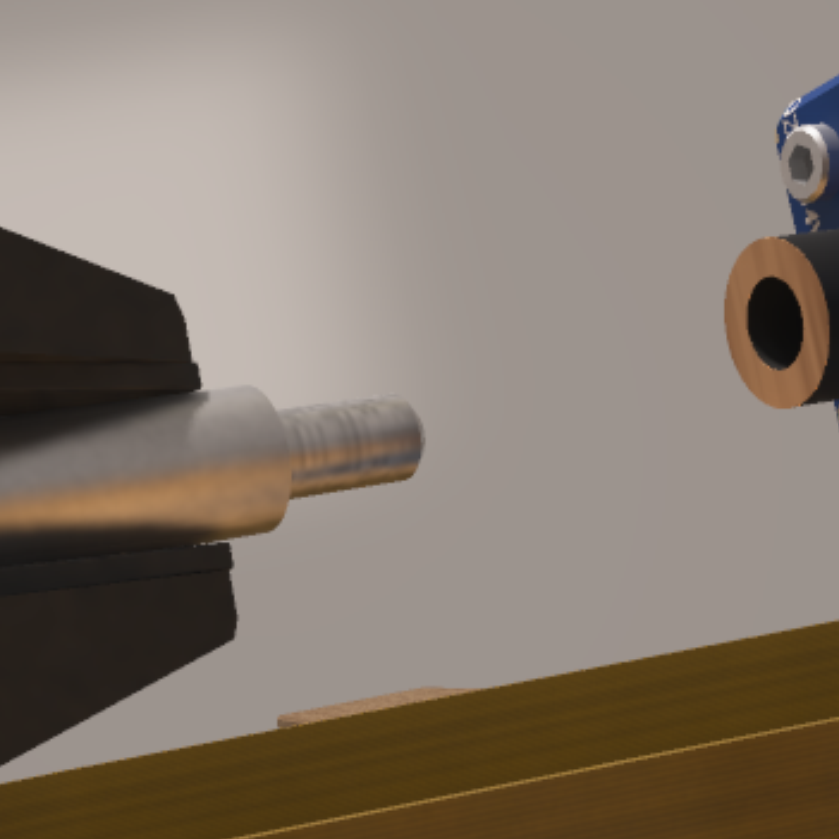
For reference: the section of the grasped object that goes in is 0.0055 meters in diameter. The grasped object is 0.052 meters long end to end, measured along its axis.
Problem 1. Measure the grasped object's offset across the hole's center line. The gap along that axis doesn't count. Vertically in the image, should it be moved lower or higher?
Higher
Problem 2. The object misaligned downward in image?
Yes
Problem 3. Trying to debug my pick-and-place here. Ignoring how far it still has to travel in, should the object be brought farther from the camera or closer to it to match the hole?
Closer
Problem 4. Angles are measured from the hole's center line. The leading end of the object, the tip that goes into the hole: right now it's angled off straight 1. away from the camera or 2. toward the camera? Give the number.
1
